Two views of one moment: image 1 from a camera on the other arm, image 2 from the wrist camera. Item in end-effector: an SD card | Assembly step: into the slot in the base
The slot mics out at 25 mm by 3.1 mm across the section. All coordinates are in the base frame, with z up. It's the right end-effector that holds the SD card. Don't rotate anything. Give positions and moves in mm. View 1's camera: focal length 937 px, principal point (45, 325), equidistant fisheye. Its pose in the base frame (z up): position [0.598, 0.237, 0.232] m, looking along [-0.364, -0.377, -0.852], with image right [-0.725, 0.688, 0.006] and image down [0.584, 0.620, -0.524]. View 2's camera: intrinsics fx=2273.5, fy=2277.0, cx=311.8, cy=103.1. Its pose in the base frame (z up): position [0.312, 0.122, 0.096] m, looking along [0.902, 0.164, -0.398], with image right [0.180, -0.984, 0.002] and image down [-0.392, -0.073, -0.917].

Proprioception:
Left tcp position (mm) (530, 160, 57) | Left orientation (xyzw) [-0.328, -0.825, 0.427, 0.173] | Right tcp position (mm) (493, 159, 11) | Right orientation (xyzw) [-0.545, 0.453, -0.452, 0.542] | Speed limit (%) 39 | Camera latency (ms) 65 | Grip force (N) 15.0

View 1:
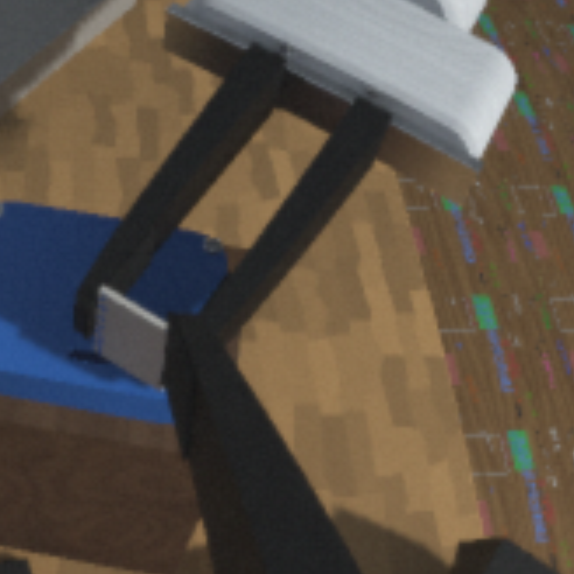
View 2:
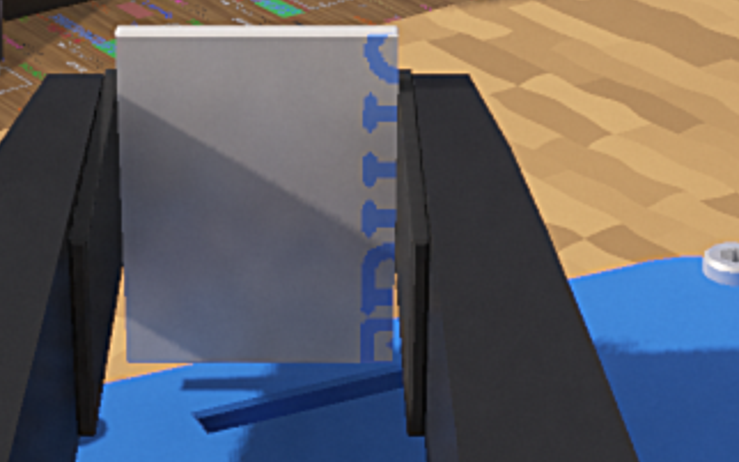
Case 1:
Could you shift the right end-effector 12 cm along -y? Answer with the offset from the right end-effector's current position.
(0, -120, 0)

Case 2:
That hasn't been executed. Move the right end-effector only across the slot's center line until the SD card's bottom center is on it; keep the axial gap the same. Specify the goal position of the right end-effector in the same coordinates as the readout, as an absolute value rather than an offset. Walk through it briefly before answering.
Now at (493, 159, 11)
Move by (0, -6, 0)
x: 493 + 0 = 493
y: 159 - 6 = 153
z: 11 + 0 = 11
=> (493, 153, 11)

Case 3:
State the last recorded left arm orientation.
[-0.328, -0.825, 0.427, 0.173]
